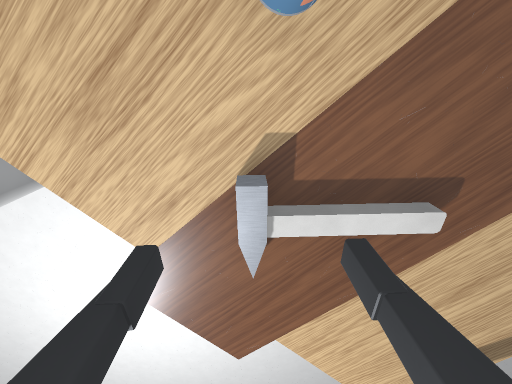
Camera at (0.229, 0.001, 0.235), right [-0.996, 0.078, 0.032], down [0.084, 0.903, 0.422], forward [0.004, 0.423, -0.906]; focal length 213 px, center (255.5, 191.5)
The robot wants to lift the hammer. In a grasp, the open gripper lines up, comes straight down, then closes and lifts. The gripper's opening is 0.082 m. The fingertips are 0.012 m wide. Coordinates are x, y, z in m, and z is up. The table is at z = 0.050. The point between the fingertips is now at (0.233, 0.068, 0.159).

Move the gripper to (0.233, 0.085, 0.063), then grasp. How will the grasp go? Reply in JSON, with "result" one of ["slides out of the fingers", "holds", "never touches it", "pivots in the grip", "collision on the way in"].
{"result": "holds"}
